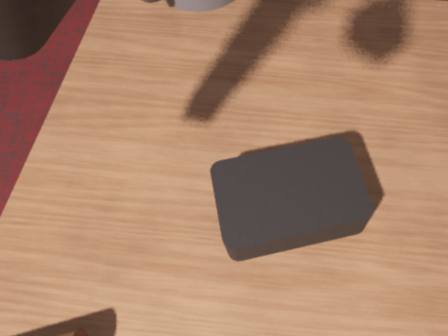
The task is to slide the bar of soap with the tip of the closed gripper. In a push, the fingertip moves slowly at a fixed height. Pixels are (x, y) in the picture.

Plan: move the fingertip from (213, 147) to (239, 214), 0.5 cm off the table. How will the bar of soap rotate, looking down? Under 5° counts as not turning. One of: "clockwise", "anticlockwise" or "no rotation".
anticlockwise
